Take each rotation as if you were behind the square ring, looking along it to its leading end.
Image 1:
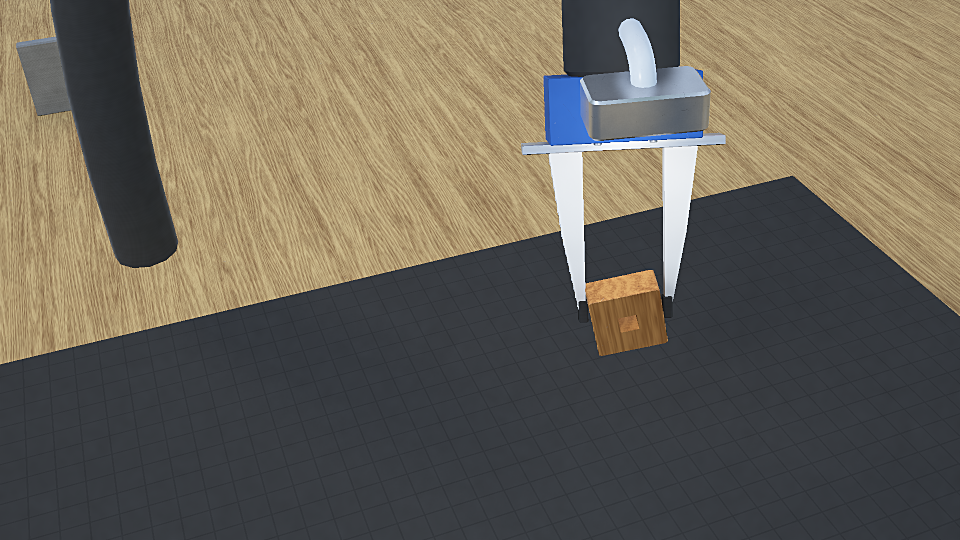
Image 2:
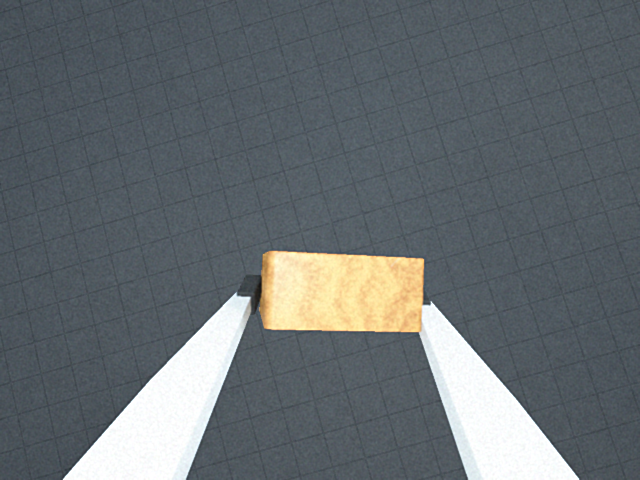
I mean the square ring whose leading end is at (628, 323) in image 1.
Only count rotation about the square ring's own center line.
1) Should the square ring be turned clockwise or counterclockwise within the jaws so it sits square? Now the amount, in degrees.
11° counterclockwise
